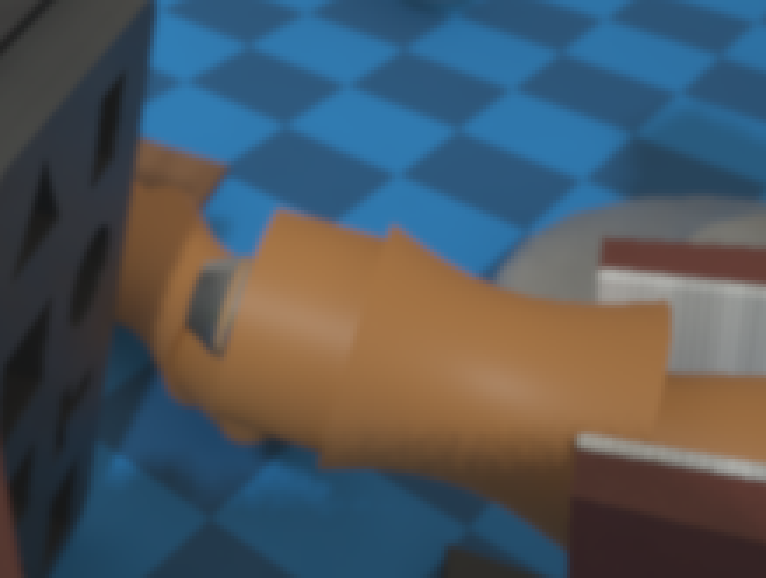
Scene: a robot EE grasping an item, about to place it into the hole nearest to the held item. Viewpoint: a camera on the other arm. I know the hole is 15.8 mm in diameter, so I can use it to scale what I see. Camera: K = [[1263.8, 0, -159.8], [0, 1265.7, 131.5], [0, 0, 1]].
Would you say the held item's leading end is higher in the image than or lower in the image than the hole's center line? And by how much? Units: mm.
Higher, 2 mm
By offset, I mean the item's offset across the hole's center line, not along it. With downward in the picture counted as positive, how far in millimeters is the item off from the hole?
-2 mm
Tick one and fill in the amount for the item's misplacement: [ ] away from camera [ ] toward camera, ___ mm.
Toward camera, 5 mm
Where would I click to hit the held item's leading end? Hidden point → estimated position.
(196, 294)
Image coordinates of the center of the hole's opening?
(90, 276)
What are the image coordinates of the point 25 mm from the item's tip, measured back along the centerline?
(393, 358)
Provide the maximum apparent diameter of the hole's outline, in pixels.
111 px
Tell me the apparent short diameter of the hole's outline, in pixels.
25 px
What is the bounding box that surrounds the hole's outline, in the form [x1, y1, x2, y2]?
[69, 223, 110, 329]
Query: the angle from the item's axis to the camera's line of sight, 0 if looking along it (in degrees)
82°
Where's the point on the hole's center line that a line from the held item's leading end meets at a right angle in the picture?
(197, 311)
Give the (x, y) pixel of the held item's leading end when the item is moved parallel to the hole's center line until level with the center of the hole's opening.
(86, 259)
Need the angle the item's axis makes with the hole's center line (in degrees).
0°
